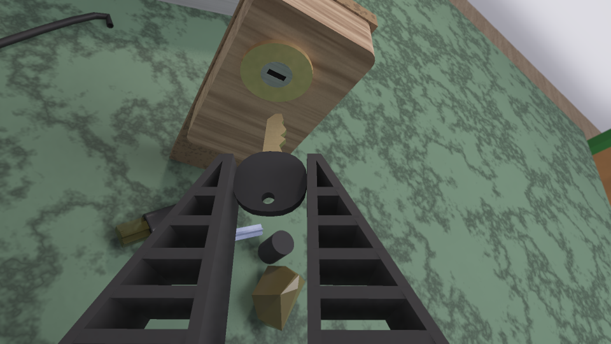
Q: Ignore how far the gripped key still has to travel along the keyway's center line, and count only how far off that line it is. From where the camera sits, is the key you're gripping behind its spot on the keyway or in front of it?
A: In front
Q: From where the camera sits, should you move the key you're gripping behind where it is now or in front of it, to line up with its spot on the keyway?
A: Behind
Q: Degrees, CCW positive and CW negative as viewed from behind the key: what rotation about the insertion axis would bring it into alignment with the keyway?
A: -31°
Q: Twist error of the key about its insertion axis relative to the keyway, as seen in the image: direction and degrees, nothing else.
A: counterclockwise 31°
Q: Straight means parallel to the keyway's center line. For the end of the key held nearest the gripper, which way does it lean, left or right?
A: left
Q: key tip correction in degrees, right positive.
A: -2
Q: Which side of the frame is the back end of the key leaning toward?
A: Left
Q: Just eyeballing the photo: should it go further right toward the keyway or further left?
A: It should go further left.
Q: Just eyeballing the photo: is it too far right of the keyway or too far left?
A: It's too far right.
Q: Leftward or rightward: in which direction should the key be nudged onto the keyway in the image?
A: Leftward
